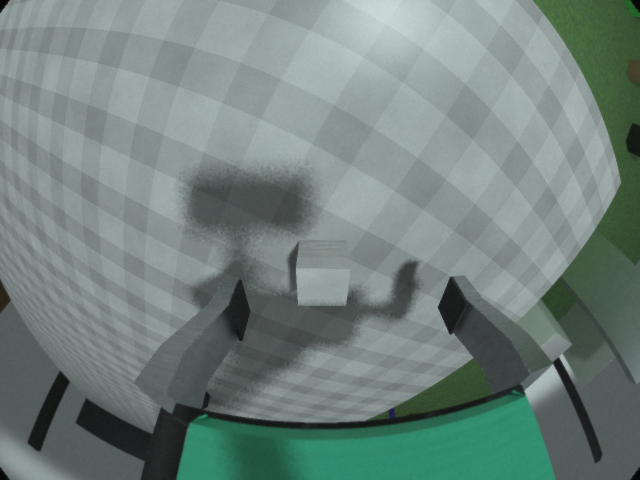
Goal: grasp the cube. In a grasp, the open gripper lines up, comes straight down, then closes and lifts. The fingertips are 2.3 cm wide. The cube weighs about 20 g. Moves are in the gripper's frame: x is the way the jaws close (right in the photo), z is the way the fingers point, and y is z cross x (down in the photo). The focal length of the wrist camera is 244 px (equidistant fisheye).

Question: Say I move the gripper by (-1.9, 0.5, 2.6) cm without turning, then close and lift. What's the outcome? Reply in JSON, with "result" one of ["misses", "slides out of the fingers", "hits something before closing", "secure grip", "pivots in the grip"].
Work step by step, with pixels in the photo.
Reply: Open fingertips: (229, 271) and (398, 271)
Their height above the table: 1.4 cm
Way in: clear.
The fingers overlap it by 1.4 cm from their tips.
Width at the pads: 2.7 cm
Once gripped, the pads press on it head-on.
Weight: about 20 g
Center of mass: (322, 272), 0.0 cm horizontally from the middle of where it's gripped
The pads can hold that.
Answer: {"result": "secure grip"}
